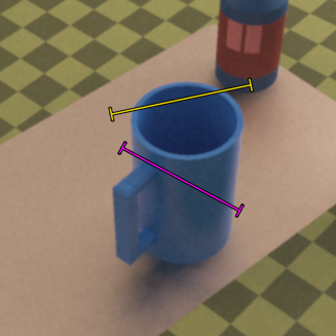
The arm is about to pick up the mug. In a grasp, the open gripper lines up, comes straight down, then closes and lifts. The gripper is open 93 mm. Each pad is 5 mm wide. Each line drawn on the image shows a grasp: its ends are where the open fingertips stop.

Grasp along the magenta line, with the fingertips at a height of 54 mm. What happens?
It's held firmly, and lifts cleanly.
